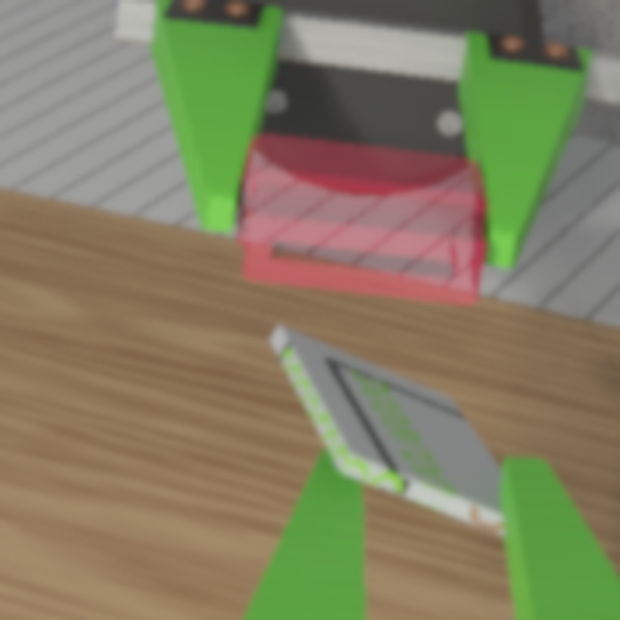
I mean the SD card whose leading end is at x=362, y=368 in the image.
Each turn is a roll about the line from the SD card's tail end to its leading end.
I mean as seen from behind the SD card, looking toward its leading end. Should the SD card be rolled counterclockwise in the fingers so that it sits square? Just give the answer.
Yes
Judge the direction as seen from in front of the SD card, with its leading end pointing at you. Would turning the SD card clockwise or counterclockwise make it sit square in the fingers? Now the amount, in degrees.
Clockwise, 27°
